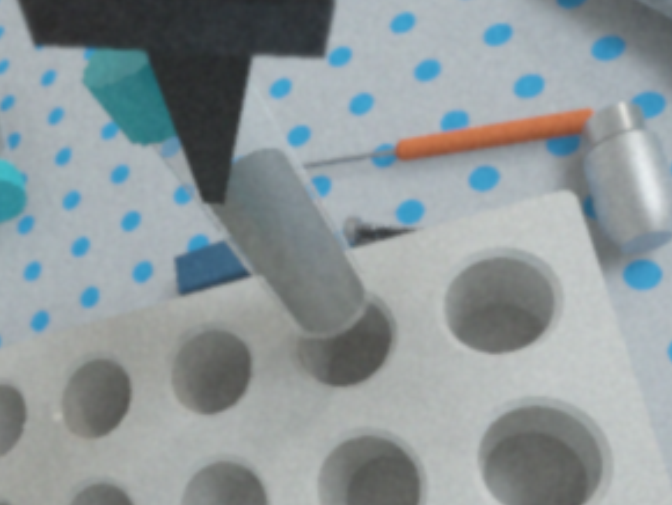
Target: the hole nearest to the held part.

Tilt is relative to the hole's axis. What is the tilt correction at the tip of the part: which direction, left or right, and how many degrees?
Left, 9°
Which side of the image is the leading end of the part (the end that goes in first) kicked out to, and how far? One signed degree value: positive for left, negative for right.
-9°
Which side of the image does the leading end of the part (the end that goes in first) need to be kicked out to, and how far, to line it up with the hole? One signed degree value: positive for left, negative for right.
9°
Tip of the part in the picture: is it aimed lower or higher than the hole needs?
lower
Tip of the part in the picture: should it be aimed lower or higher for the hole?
higher
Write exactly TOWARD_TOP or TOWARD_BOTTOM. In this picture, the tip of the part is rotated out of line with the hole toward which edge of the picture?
TOWARD_BOTTOM
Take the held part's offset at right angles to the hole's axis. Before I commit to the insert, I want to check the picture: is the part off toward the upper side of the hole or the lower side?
It's off toward the upper side in the picture.
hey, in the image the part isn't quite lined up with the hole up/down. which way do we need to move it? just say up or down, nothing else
down
